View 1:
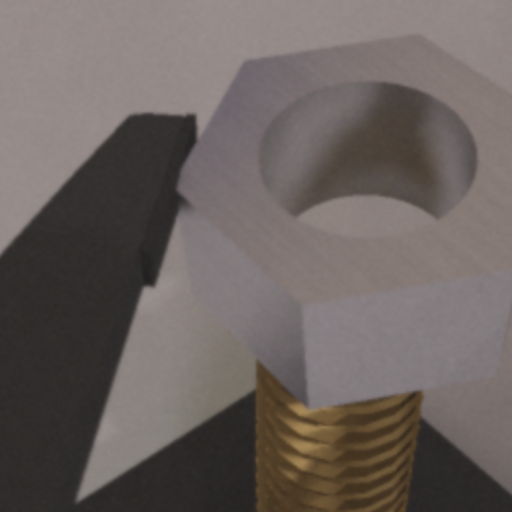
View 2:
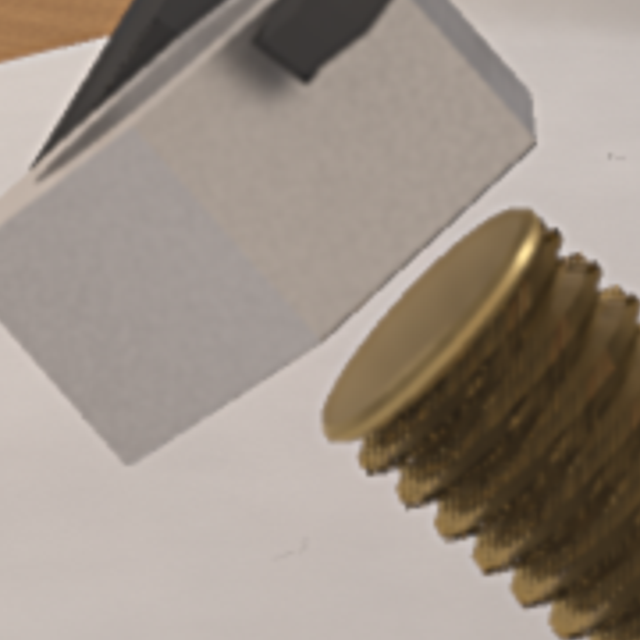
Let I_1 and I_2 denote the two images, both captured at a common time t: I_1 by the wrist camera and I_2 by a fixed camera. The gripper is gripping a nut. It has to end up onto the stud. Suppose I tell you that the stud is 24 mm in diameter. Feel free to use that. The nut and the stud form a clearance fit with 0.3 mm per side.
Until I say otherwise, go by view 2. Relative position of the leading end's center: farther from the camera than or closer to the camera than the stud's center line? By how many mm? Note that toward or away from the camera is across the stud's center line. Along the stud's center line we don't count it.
1 mm farther
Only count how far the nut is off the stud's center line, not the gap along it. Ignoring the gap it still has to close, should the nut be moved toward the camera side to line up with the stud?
Yes
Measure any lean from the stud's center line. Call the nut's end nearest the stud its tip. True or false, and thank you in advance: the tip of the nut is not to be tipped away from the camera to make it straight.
False
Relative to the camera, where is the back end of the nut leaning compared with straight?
Away from the camera
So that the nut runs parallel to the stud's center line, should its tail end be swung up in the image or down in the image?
Down
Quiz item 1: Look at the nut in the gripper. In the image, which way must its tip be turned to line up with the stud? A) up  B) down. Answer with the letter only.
A
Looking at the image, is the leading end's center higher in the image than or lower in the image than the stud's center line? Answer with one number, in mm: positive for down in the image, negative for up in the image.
+2
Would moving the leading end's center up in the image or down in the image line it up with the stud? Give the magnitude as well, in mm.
2 mm up
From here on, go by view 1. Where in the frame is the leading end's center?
(365, 266)
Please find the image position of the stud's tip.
(344, 305)
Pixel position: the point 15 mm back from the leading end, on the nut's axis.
(366, 186)
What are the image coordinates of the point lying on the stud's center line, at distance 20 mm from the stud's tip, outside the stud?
(352, 187)
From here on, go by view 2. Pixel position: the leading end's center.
(334, 279)
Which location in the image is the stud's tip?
(420, 316)
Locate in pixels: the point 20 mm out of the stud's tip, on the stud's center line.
(219, 145)
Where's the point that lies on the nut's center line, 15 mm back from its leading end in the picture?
(204, 131)
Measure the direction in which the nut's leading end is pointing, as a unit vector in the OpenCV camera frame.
[0.66, 0.75, -0.03]
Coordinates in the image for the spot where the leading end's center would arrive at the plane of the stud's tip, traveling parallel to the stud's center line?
(398, 334)
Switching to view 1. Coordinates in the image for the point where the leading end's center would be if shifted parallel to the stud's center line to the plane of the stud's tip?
(362, 302)
